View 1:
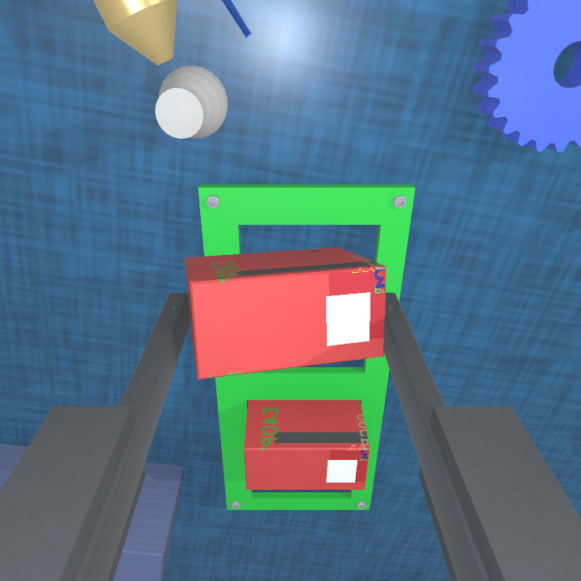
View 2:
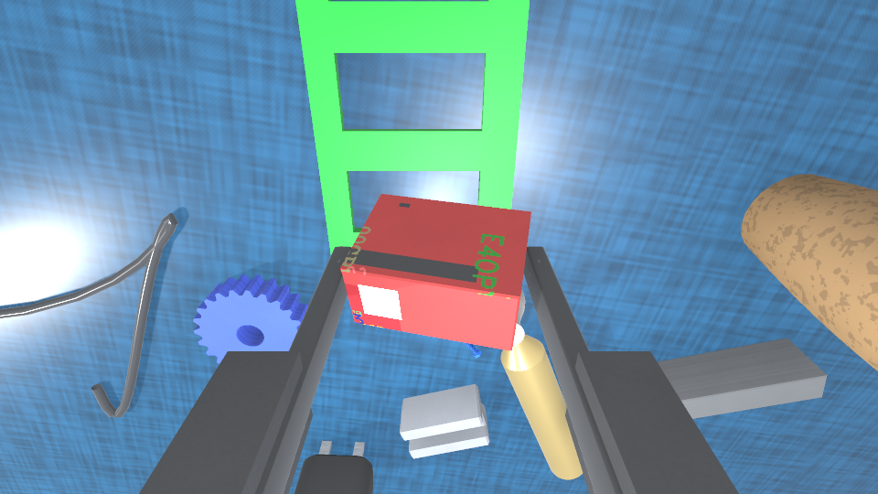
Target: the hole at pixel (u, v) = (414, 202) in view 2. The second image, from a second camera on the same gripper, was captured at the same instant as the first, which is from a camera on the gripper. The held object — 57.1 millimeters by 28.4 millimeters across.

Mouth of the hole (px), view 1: (308, 257)
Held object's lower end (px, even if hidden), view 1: (265, 289)
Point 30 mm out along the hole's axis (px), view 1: (312, 292)
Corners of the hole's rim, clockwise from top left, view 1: (238, 224), (380, 224), (373, 288), (241, 288)
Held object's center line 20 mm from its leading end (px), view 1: (277, 303)
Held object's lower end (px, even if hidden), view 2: (454, 230)
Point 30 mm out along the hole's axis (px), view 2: (410, 232)
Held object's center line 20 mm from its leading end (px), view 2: (443, 265)
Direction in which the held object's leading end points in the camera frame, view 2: [0.23, -0.67, 0.70]
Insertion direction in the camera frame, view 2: [0.00, -0.48, 0.88]
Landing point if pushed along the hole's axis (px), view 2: (452, 202)
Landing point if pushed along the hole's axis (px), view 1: (267, 258)
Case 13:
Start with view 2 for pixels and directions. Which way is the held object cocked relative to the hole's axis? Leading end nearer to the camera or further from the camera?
Nearer
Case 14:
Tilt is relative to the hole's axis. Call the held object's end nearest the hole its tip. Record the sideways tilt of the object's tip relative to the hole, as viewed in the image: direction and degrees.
Right, 13°
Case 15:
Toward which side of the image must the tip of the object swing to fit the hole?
Left
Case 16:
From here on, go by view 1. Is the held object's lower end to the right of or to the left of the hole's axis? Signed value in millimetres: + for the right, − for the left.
-17
